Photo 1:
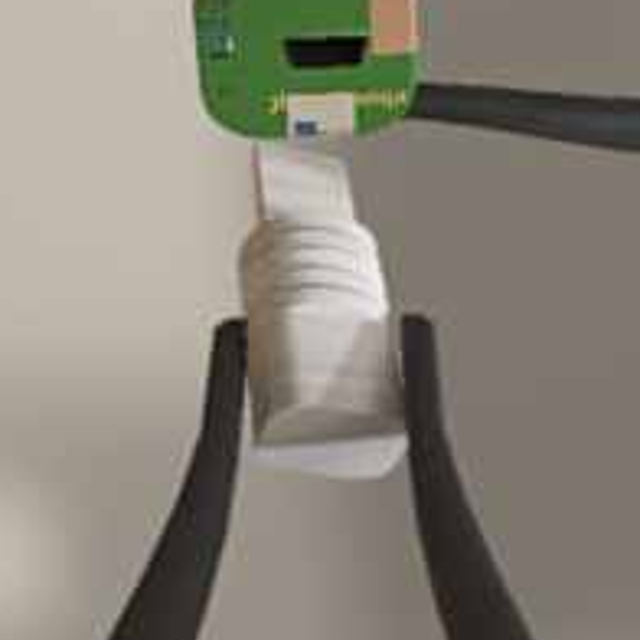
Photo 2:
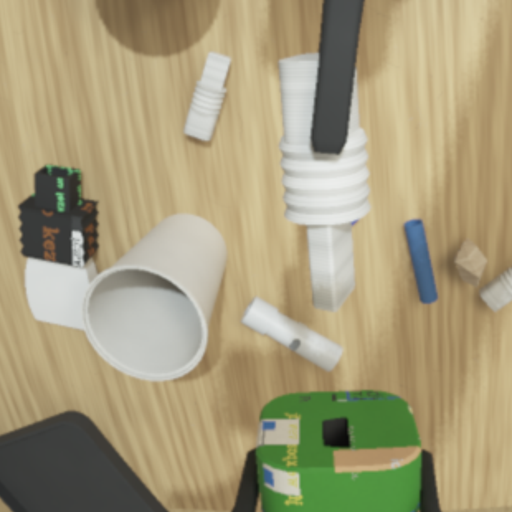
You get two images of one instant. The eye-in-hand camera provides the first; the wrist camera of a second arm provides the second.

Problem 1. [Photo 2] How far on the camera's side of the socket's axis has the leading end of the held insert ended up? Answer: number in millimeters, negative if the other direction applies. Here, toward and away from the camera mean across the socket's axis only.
-4.4
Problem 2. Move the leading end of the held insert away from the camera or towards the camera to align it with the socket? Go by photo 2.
towards
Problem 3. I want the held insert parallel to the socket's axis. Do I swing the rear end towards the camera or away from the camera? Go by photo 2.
away
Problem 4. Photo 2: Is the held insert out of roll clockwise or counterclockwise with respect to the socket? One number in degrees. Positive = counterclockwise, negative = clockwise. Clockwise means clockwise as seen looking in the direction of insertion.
-21
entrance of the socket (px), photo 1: (325,52)
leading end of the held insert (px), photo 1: (293,165)
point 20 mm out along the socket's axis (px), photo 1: (329,143)
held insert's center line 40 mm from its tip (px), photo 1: (331,430)
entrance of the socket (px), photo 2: (335,432)
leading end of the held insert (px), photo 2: (333,298)
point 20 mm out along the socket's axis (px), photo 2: (333,331)
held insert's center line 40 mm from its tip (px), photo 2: (318,66)
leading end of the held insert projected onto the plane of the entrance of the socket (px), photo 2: (336,420)
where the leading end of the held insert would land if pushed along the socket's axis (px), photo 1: (292,52)
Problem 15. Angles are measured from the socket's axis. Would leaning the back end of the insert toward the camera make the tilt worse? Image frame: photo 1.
No
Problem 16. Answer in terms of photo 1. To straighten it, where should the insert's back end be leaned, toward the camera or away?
It should be leaned toward the camera.
